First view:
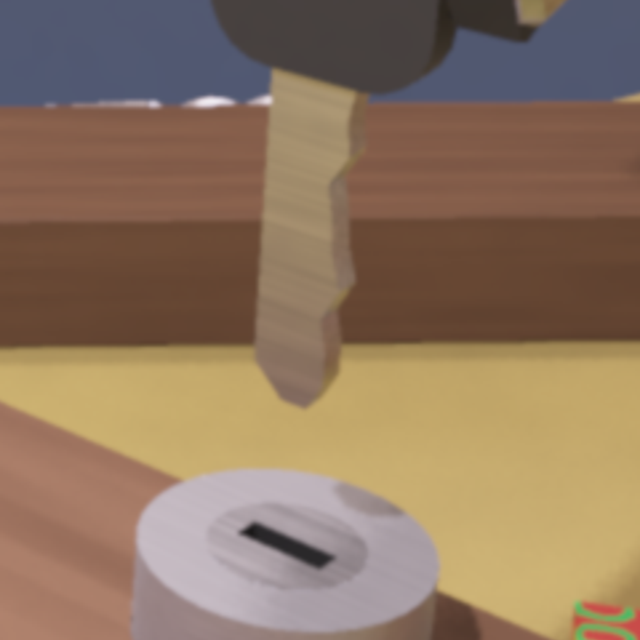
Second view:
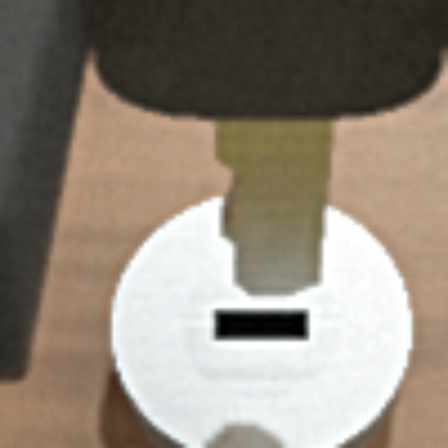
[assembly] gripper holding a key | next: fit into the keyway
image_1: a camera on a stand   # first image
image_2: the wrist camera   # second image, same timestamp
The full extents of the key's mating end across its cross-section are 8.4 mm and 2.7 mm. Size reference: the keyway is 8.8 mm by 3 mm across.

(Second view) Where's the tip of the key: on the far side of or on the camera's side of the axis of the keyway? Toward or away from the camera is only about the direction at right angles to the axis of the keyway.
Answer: camera's side
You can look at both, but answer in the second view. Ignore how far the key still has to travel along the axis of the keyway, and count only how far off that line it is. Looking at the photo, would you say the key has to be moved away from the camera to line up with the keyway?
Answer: Yes
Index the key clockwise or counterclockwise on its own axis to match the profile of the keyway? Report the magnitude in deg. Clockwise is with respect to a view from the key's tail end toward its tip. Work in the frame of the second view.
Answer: 0 degrees
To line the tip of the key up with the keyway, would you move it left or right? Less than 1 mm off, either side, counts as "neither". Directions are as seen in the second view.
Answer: neither
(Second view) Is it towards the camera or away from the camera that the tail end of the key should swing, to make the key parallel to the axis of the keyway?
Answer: towards
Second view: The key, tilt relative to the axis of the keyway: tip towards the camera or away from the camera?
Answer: towards
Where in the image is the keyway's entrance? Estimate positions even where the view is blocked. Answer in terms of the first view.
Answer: (286, 545)
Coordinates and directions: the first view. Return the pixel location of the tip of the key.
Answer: (301, 398)
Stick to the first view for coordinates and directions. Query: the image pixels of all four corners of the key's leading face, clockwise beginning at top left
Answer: (280, 399), (297, 388), (321, 397), (305, 409)
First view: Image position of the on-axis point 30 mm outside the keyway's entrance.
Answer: (315, 244)
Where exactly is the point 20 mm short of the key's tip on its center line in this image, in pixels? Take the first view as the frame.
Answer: (315, 195)
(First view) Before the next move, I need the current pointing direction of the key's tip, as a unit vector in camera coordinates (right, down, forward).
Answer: [0.03, 0.91, 0.41]
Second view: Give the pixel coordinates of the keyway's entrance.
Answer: (260, 324)
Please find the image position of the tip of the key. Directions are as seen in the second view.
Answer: (269, 284)
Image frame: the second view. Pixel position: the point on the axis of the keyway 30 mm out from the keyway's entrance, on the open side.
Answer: (259, 191)
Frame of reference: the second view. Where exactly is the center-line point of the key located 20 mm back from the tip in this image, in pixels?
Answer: (268, 174)
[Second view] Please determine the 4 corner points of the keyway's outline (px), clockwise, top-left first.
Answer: (212, 309), (309, 309), (310, 339), (211, 339)
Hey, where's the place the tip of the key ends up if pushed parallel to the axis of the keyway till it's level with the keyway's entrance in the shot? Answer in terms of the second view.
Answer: (268, 338)
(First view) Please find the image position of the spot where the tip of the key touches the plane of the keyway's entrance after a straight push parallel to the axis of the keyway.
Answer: (287, 536)
